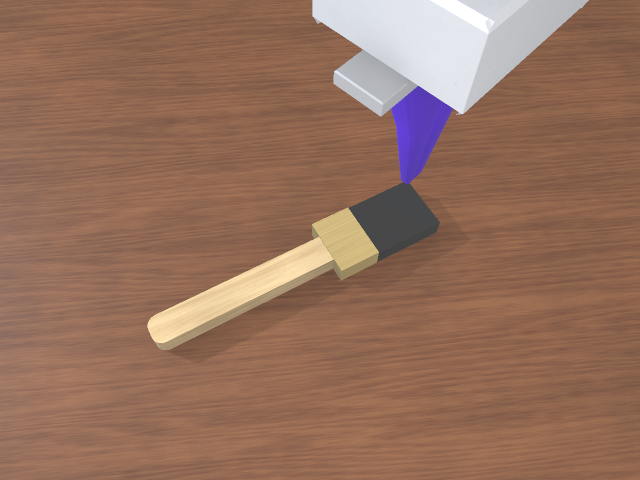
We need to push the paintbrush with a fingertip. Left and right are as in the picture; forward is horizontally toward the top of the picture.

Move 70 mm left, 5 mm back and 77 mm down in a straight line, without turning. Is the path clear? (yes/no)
yes
